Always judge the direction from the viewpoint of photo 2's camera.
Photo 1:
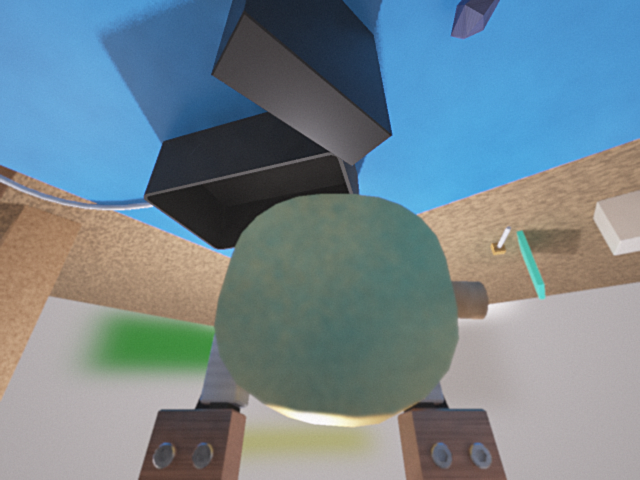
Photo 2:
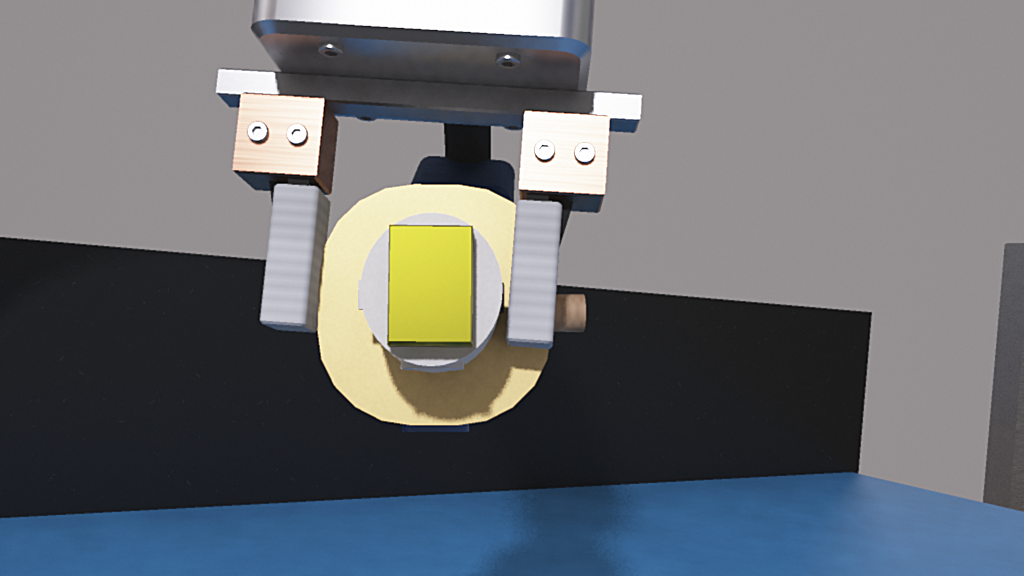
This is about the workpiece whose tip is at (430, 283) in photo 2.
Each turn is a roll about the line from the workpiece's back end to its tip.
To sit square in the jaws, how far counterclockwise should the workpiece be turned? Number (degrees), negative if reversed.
-4.2
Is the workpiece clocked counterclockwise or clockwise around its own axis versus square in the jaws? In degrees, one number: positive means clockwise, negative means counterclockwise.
-4.2
